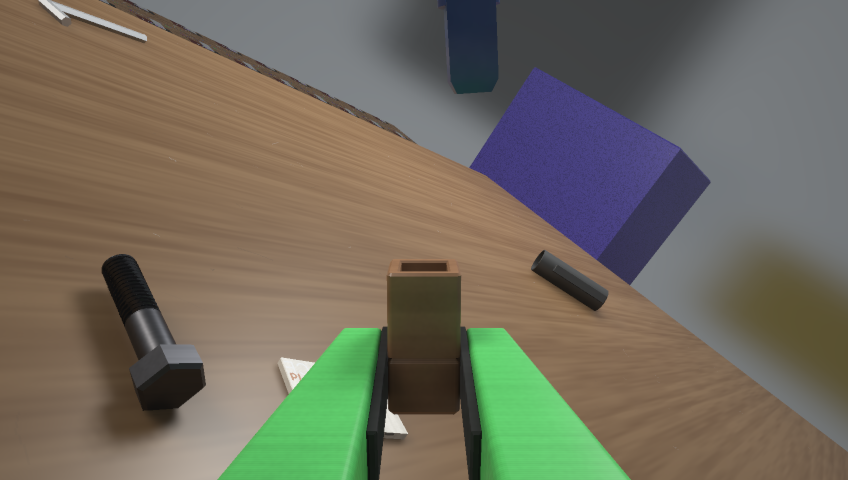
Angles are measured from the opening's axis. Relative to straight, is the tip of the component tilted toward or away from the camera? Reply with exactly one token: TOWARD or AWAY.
AWAY

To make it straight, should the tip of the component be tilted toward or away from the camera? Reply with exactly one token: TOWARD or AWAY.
TOWARD

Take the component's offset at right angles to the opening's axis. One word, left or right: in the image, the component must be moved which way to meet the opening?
left

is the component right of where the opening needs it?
yes

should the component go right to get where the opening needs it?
no

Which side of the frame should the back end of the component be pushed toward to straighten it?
Right

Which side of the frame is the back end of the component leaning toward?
Left
